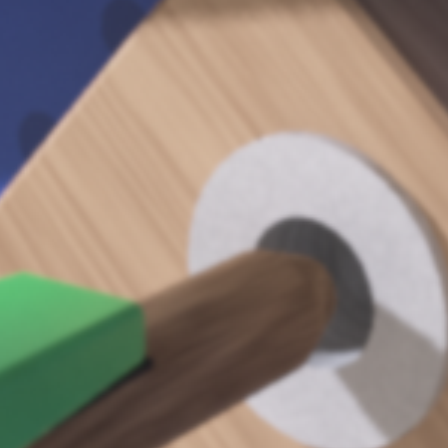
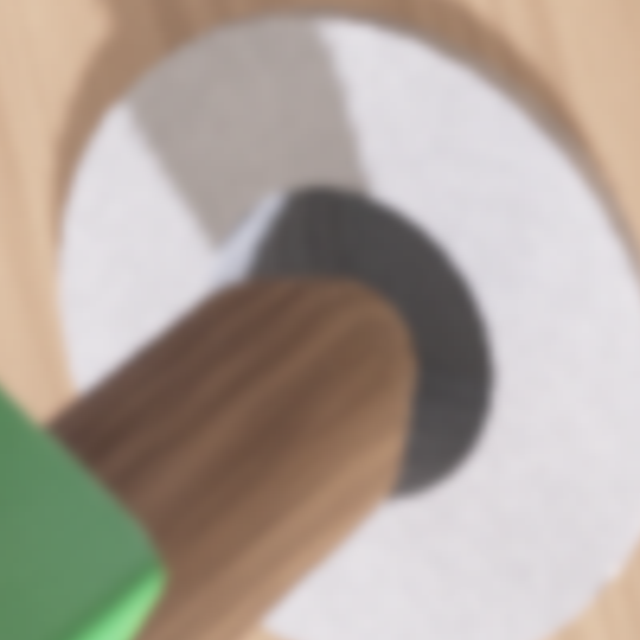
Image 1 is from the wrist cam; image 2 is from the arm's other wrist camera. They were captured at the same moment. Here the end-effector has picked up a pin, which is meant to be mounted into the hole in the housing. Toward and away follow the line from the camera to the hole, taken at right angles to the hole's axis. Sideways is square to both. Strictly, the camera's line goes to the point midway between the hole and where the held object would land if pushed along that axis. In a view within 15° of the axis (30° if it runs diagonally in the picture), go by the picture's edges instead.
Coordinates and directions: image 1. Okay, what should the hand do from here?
It's lined up and straight, so slide it straight in.
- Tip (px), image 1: [307, 290]
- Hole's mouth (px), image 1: [310, 292]
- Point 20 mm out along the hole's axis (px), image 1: [162, 367]
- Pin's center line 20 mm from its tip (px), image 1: [159, 367]
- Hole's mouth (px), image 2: [347, 343]
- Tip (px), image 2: [347, 351]
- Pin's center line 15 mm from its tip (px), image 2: [176, 501]
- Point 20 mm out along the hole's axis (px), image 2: [112, 551]
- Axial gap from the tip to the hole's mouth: 0.02 cm
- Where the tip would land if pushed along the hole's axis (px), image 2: [348, 349]
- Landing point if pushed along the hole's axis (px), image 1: [308, 290]
